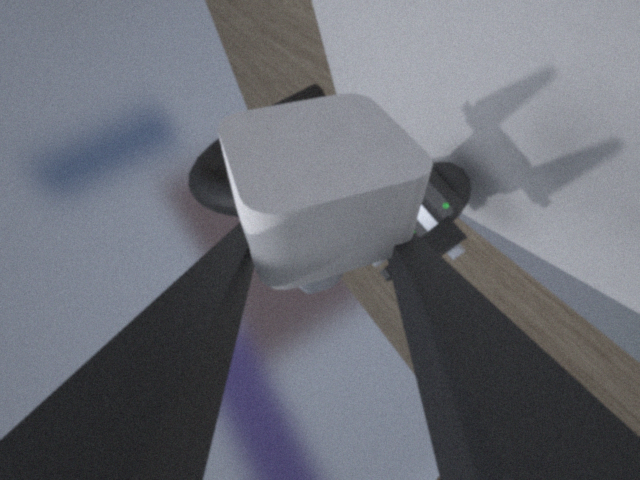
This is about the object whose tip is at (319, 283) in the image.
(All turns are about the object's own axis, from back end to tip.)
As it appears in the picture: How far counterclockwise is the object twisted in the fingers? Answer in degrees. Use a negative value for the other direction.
21
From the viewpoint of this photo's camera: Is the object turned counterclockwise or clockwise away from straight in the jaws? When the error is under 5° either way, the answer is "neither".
counterclockwise
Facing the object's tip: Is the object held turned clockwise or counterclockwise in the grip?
clockwise
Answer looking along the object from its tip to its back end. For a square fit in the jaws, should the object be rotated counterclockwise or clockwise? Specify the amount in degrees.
counterclockwise, 21°
